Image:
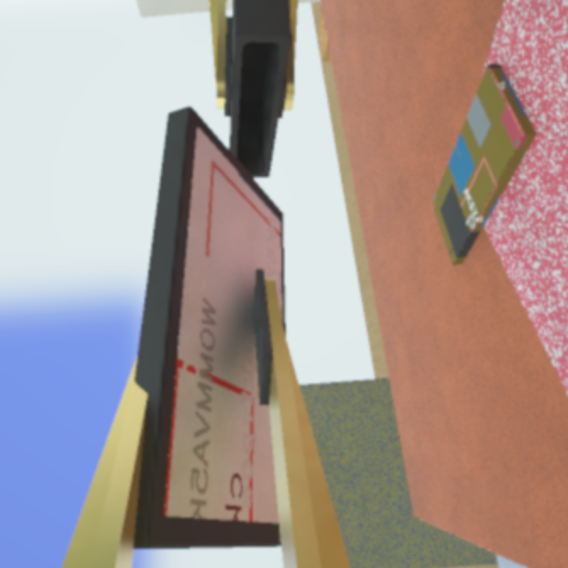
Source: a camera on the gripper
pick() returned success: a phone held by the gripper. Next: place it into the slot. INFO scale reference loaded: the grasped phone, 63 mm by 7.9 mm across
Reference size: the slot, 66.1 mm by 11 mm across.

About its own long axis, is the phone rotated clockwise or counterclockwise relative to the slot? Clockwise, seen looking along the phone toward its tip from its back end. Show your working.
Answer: Across its tip, its midline runs from [223, 171] to [242, 166]
Matched to the slot, that would run from [222, 168] to [243, 169]
So it's rolled about 29° counterclockwise
Answer: Counterclockwise
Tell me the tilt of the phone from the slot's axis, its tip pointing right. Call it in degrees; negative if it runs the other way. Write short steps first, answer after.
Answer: Tip at [233, 168]
50 mm back along its center line: [227, 326]
If it were straight, that would be at [231, 326]
The difference has a component of 3.8 px left
At about 3.83 px/mm, that's 3.8 / 3.83 = 1.0 mm
Its back end leans asin(1.0 / 50) = 1° that way, so its tip points right
Answer: 1
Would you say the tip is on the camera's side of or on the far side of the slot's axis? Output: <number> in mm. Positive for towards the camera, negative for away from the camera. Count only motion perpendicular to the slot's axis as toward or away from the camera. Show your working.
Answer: Tip at [233, 168], slot at [254, 119]
Gap along the axis ≈ 20.2 mm
Pushed straight in, it lands at [233, 118]
Its miss has a component of 0.7 px towards the camera
Scale that way ≈ 1.96 px/mm
Offset = 0.7 / 1.96 = 0.4 mm
Answer: 0.4
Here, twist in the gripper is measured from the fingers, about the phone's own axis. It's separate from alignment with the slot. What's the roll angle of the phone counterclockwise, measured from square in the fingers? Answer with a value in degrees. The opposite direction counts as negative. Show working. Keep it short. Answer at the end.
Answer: Across its tip, its midline runs from [223, 171] to [242, 166]
Square in the fingers, that would run from [222, 168] to [243, 169]
So it's rolled about 29° counterclockwise
Answer: 29
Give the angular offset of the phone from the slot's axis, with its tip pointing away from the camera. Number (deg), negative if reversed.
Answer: 0
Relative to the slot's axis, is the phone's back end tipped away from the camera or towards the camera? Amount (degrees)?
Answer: 0 deg
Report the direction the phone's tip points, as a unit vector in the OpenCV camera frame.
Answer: [0.03, -0.85, 0.53]
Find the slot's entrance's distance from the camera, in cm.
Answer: 17.8 cm
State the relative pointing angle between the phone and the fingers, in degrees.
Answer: 33
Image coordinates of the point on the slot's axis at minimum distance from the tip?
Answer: [255, 169]
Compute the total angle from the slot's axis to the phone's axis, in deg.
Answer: 1
